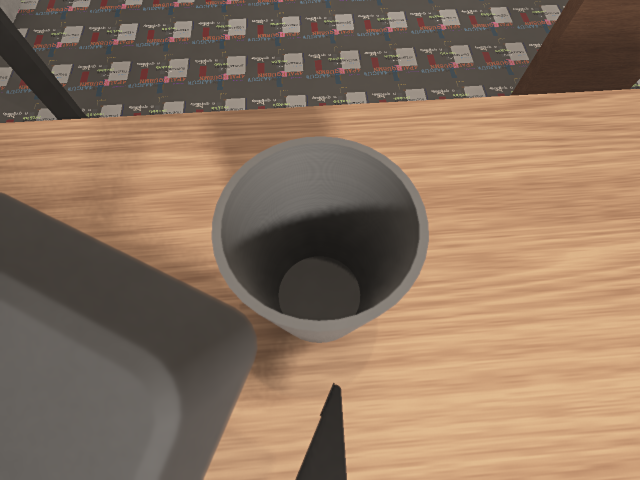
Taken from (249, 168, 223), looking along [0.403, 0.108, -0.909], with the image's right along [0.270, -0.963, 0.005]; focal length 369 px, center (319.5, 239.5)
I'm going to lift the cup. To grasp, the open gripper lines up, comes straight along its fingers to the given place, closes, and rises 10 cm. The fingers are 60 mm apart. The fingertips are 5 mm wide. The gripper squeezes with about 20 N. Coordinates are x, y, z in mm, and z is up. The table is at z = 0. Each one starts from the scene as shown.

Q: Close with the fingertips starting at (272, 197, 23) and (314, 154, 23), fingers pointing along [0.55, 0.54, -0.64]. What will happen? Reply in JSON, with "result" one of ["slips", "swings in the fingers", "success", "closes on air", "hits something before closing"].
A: {"result": "hits something before closing"}

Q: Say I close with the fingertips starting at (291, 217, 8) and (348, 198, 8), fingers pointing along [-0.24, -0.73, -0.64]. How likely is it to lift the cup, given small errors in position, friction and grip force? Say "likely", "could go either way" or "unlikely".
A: unlikely

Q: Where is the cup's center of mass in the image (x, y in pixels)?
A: (319, 269)
